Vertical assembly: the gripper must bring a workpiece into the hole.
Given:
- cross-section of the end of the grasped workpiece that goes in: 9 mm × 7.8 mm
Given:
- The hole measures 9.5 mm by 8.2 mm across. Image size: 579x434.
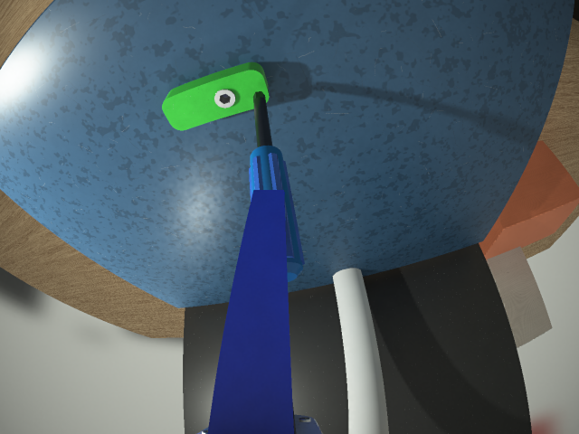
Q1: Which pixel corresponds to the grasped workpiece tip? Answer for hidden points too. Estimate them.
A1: [259, 95]

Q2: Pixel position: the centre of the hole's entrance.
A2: [224, 98]

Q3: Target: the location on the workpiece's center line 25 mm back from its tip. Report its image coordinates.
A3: [261, 113]

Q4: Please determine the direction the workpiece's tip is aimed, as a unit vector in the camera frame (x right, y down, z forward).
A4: [-0.14, -0.82, 0.55]

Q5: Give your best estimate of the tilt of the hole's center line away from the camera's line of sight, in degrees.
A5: 28

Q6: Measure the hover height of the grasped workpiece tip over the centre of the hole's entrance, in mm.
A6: 3

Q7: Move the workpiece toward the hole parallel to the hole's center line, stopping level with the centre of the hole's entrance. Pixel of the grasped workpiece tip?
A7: [259, 93]

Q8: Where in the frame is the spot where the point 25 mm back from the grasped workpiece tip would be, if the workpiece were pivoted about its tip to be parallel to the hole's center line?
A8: [259, 111]

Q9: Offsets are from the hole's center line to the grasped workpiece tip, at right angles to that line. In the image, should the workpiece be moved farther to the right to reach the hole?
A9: No

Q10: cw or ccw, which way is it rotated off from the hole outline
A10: cw

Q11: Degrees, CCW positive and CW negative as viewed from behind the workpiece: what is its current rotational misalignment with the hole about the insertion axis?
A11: -12°

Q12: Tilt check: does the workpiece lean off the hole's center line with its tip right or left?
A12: Left

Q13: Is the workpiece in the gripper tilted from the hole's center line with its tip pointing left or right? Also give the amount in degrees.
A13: 3° left

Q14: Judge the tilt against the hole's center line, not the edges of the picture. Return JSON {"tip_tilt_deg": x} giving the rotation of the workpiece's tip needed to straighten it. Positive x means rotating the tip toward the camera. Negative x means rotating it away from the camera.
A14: {"tip_tilt_deg": -2}

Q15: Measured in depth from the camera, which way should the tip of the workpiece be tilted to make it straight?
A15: Away from the camera

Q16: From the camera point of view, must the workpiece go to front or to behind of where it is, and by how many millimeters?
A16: To behind, 7 mm

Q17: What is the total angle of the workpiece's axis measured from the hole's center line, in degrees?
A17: 4
